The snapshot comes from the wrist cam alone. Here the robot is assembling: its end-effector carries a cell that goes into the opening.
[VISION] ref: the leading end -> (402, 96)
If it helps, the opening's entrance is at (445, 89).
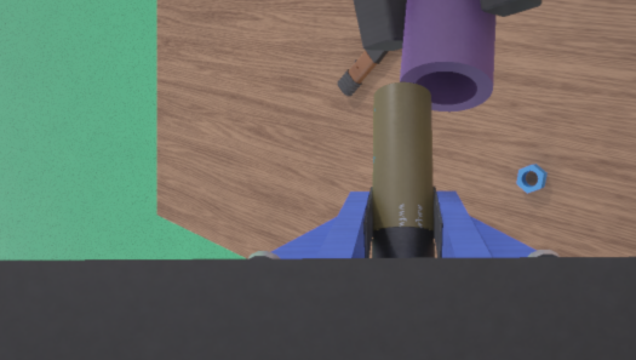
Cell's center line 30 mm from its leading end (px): (403, 214)
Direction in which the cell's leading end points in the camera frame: [0.00, -0.98, 0.22]
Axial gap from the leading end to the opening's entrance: 2.5 mm
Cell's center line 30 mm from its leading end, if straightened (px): (392, 213)
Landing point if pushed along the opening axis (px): (403, 87)

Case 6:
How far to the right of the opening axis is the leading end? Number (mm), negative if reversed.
-10.5

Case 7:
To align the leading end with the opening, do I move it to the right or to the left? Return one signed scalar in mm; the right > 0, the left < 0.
10.5

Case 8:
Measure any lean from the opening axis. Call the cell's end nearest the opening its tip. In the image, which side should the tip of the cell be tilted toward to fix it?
Right

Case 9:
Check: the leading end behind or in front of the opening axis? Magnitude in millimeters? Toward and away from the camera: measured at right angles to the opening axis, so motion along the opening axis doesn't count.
Behind, 0.5 mm
